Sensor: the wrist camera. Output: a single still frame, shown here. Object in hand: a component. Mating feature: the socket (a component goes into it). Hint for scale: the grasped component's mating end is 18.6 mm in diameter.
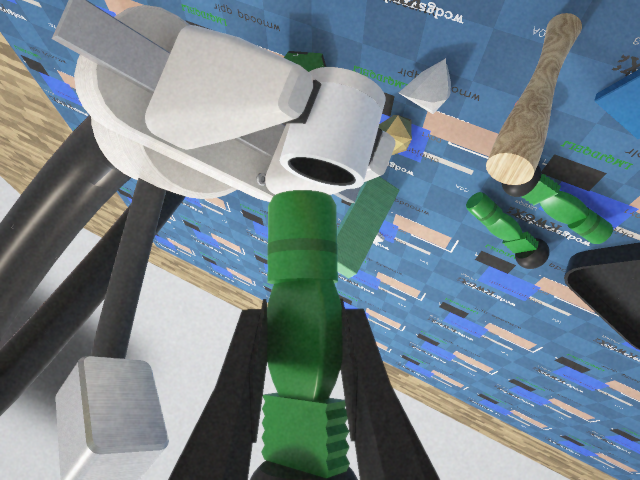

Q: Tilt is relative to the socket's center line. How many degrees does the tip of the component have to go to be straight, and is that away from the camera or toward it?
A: 3°, toward the camera

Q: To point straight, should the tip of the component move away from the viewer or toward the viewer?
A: toward

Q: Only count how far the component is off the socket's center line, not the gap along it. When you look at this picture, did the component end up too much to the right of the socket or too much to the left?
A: left

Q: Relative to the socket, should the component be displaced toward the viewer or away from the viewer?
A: Away from the viewer

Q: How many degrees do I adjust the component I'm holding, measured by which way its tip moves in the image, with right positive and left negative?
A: 16°

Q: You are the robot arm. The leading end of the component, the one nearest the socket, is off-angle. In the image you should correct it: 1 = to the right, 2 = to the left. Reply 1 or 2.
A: 1
